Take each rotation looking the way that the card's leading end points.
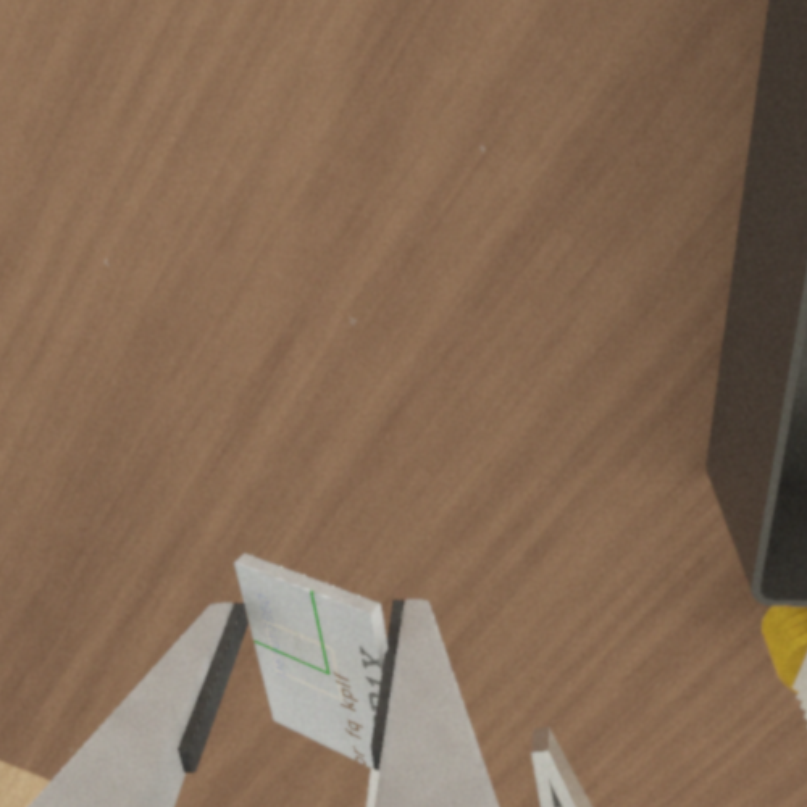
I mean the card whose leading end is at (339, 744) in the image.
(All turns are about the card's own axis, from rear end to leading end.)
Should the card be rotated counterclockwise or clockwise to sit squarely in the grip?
counterclockwise
